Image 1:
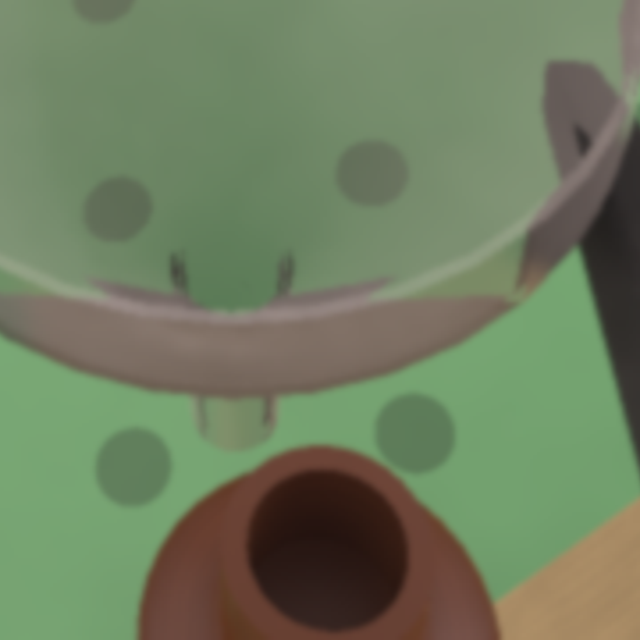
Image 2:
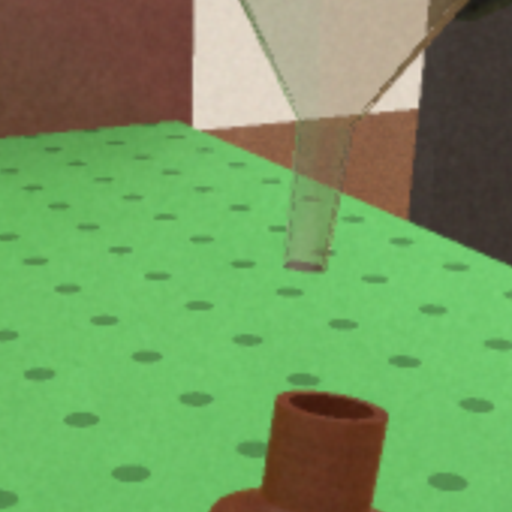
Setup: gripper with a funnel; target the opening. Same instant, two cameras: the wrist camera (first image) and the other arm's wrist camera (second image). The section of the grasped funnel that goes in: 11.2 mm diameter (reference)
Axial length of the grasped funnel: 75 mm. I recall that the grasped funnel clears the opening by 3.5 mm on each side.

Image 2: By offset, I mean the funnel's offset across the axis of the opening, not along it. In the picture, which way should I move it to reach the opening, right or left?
right

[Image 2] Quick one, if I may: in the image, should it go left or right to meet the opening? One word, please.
right

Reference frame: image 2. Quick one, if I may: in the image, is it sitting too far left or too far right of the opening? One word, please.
left

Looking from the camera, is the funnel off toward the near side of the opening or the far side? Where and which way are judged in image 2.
Near side
